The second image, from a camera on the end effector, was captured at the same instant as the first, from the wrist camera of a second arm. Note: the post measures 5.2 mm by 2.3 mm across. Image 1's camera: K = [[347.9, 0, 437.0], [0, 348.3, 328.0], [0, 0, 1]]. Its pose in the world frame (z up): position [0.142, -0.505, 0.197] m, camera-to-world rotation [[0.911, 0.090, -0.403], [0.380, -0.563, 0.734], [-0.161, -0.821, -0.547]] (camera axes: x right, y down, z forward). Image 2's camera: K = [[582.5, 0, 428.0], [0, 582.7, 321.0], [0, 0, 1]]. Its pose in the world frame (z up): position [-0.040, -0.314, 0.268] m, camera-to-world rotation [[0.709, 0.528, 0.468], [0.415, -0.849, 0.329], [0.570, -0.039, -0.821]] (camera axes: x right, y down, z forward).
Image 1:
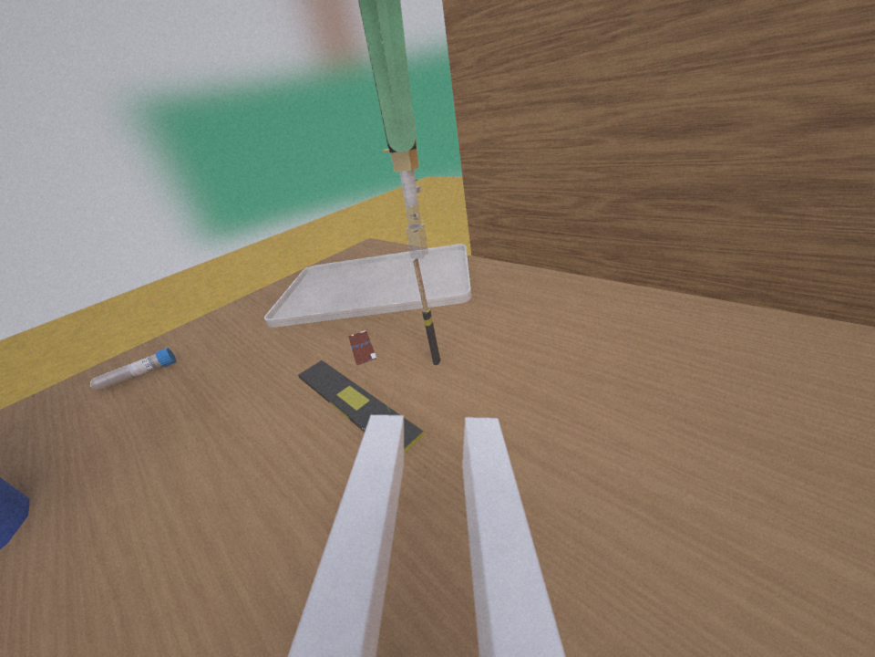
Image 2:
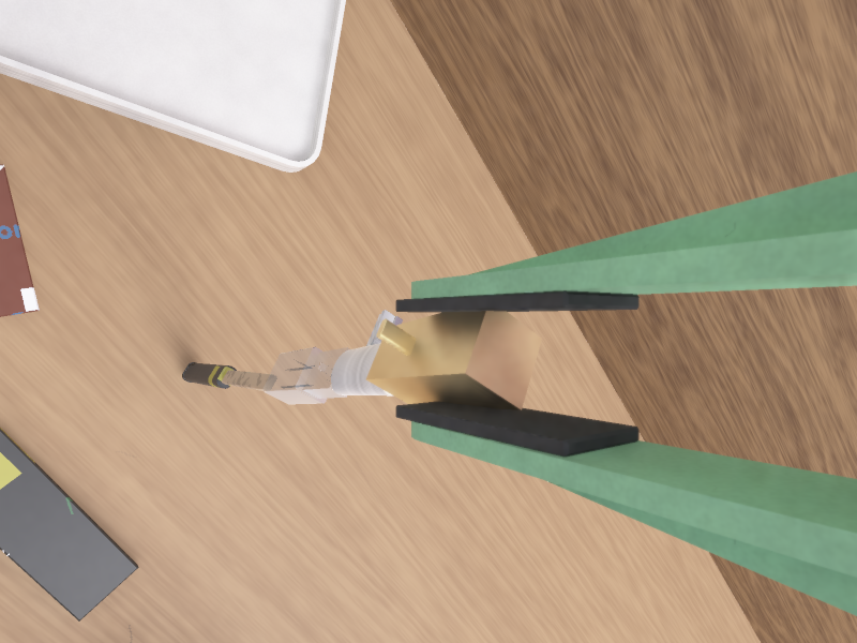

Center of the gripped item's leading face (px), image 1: (419, 256)
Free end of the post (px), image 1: (415, 260)
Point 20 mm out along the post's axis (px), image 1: (410, 234)
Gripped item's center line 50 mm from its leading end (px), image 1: (409, 184)
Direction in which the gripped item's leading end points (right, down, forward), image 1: [0.12, 0.87, 0.47]
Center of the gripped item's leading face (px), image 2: (284, 378)
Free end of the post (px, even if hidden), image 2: (270, 383)
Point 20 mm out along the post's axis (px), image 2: (296, 386)
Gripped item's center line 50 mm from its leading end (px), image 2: (375, 369)
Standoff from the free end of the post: 2 mm
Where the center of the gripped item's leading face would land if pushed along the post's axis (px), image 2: (282, 378)
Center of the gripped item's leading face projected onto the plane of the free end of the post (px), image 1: (420, 258)
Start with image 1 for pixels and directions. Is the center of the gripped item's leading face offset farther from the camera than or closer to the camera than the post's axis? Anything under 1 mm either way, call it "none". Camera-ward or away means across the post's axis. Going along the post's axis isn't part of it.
Farther
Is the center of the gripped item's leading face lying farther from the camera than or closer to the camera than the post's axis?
Farther
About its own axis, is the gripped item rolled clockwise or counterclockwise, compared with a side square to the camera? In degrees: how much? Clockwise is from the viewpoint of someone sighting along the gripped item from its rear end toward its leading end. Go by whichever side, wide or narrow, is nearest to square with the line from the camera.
Unclear from this view: probably between 32° clockwise and 4° clockwise. A closer look or another angle would help.
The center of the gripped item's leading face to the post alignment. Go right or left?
Left
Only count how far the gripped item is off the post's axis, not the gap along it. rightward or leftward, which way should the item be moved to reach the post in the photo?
leftward
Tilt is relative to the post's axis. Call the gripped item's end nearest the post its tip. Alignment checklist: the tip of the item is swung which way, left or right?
left
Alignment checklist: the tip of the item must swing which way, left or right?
right
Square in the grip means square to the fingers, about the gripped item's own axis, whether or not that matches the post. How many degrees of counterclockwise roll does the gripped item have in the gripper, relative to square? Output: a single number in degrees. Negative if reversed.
-30
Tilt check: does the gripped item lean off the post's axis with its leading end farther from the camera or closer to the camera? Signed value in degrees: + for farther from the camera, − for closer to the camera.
-5
